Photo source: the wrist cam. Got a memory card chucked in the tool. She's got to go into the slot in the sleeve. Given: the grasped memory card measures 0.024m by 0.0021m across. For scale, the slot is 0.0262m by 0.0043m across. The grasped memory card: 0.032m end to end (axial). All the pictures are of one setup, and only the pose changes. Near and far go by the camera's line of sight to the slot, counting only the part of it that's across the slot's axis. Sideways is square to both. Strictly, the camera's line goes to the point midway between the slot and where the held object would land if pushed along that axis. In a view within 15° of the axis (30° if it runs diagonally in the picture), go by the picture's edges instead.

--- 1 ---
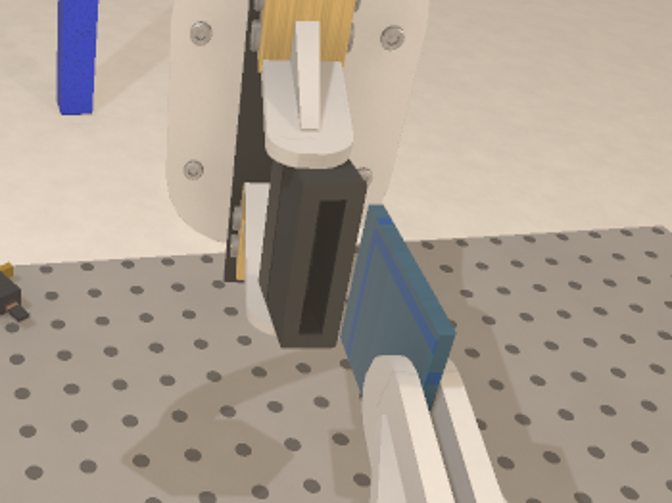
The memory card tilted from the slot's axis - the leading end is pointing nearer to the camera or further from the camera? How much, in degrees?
Nearer, 1°

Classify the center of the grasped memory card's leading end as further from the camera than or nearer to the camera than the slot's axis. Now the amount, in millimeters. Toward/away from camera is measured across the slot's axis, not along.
Nearer, 3.9 mm
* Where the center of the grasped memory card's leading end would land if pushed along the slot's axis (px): (340, 239)
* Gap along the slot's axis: 11.5 mm

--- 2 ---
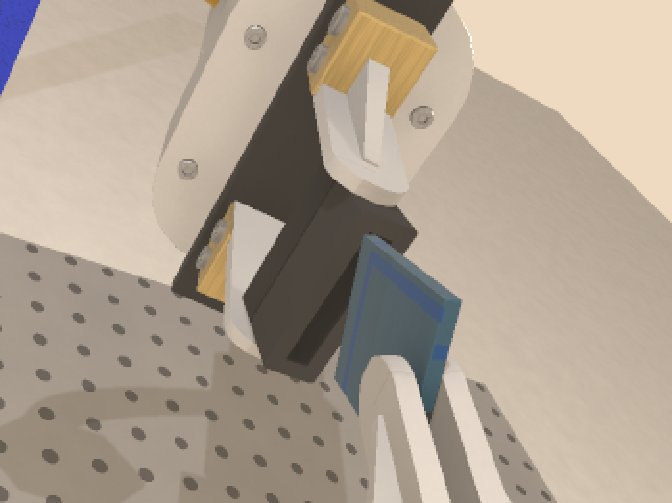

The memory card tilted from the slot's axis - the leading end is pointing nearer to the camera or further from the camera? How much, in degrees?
Further, 12°

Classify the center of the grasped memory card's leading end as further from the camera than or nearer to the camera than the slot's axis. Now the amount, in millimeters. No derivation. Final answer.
Nearer, 1.3 mm
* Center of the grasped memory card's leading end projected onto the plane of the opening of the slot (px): (345, 291)
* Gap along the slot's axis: 5.5 mm
